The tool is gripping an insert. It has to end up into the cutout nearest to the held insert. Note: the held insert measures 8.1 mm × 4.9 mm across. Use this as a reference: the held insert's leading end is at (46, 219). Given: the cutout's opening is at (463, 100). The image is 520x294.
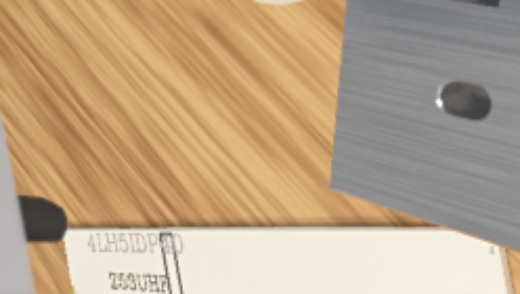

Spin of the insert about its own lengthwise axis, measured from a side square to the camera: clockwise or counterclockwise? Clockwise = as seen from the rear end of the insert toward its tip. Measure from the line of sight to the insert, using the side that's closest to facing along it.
Clockwise
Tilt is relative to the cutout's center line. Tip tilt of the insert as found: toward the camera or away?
As found, the tip is tilted 6° away from the camera.
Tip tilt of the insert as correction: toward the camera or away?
As correction, the tip should be tilted 6° toward the camera.
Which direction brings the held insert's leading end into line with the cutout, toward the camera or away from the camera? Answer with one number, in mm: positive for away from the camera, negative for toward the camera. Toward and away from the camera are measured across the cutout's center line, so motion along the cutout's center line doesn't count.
-1
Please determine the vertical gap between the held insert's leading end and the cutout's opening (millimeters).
90 mm
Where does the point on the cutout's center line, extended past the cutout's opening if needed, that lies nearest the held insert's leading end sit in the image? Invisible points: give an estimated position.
(45, 192)
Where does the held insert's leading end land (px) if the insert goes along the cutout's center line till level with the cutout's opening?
(463, 121)
